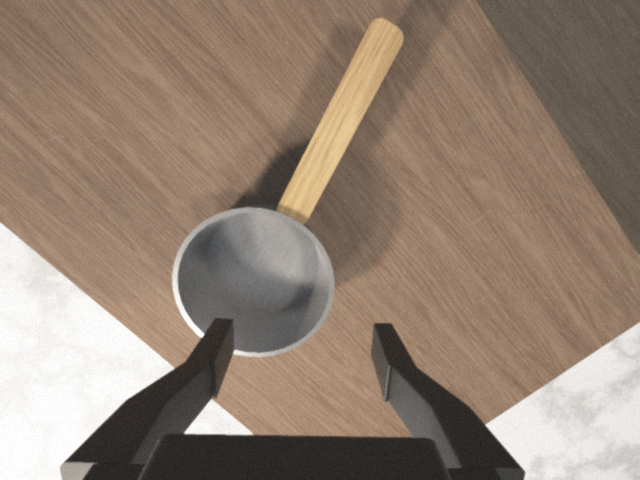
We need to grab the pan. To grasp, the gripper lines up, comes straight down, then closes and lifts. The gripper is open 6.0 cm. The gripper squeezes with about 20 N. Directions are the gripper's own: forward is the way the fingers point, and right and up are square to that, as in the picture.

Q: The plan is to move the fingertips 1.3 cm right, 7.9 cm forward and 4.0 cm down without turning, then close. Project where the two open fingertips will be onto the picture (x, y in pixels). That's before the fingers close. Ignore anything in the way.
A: [279, 324] and [365, 326]

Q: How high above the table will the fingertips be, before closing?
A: 6.0 cm

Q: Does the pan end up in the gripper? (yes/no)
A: no

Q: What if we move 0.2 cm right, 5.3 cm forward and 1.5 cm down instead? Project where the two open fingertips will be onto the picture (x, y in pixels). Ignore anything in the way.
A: [257, 309] and [357, 312]

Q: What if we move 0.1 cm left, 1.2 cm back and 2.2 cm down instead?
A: [226, 397] and [370, 400]

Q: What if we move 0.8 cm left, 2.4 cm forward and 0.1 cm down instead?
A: [228, 309] and [347, 313]

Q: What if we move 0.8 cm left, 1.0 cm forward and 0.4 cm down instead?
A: [220, 330] and [349, 333]

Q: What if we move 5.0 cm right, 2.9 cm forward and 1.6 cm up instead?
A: [345, 277] and [462, 281]

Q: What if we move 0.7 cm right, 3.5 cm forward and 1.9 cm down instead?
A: [262, 331] and [371, 334]

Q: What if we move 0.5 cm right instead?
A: [245, 335] and [383, 339]

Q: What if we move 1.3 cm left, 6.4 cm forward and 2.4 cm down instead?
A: [237, 313] and [331, 316]
